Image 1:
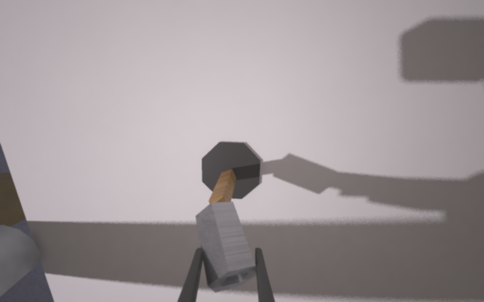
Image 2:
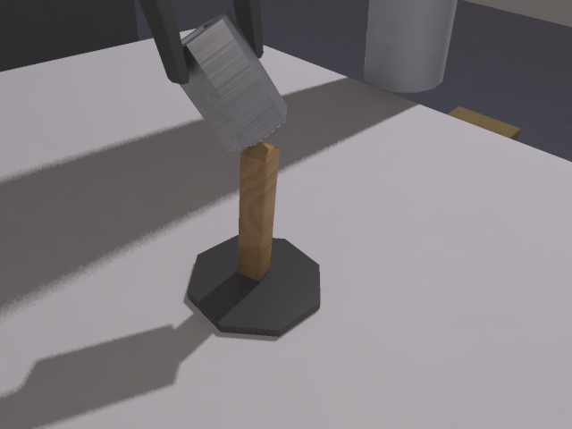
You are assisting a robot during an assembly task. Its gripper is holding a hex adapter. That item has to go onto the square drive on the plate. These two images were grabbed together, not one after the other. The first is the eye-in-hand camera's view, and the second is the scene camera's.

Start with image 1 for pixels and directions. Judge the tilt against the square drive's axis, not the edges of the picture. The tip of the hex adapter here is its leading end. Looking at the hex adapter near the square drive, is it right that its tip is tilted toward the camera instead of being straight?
Yes
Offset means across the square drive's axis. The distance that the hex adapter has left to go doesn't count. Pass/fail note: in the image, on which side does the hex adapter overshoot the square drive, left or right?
Right
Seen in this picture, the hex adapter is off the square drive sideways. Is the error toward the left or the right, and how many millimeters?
Toward the right, 0.9 mm
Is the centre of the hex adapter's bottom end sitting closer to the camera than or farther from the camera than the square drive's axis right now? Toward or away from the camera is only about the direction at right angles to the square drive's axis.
Farther
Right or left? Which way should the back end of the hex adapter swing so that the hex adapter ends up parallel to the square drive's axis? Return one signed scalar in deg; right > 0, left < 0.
-28.8
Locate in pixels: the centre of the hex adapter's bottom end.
(217, 213)
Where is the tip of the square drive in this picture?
(218, 206)
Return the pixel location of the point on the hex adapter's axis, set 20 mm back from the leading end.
(224, 240)
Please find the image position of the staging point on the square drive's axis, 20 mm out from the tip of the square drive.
(213, 221)
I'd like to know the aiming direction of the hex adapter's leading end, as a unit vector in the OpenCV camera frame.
[-0.30, -0.63, 0.72]
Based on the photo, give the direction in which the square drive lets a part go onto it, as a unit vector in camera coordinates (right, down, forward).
[0.07, -0.22, 0.97]
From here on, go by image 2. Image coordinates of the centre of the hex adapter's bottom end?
(258, 129)
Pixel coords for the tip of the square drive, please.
(260, 147)
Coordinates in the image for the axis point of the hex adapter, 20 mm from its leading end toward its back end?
(230, 87)
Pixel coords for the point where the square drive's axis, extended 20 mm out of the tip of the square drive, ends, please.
(262, 103)
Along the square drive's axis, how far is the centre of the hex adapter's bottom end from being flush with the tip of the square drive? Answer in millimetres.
8.2 mm
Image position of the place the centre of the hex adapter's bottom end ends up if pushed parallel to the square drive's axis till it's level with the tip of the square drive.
(257, 146)
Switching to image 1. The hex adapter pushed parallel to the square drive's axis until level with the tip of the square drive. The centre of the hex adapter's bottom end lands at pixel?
(219, 208)
